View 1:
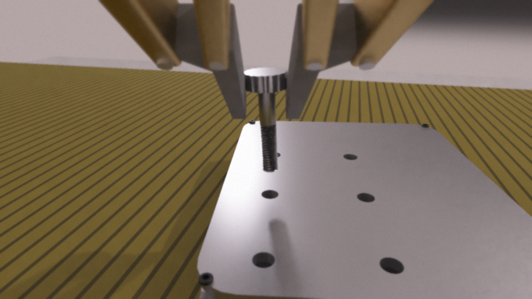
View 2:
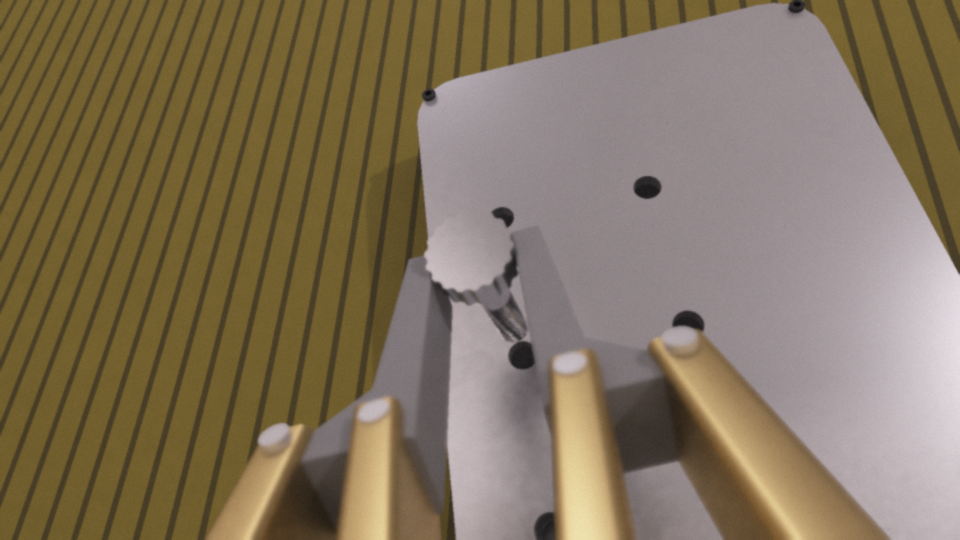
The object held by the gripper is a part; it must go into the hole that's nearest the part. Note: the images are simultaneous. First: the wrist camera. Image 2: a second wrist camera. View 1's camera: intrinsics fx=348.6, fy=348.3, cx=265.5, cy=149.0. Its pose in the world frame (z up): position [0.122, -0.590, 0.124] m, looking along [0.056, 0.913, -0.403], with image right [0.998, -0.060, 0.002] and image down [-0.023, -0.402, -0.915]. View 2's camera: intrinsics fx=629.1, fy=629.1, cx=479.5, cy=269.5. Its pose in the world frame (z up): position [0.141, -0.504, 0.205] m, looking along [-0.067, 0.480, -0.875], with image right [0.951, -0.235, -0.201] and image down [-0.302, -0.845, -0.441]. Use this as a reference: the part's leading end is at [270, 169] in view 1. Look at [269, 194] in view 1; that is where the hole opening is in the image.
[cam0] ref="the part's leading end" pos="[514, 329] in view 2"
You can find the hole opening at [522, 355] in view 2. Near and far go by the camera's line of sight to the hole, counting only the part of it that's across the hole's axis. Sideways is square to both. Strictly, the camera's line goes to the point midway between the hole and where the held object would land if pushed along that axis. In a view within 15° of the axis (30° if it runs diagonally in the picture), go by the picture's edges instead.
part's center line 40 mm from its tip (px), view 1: [266, 89]
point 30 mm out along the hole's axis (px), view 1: [270, 138]
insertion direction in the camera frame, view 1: [0.00, 0.92, 0.40]
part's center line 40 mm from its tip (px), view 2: [477, 266]
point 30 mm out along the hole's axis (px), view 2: [505, 316]
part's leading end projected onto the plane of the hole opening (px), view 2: [520, 344]
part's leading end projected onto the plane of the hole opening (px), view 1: [269, 190]
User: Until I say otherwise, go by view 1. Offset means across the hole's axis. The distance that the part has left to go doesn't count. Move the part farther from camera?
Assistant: No
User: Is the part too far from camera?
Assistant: Yes
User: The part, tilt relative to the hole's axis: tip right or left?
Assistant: right
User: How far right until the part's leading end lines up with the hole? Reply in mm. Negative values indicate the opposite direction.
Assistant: 0.0
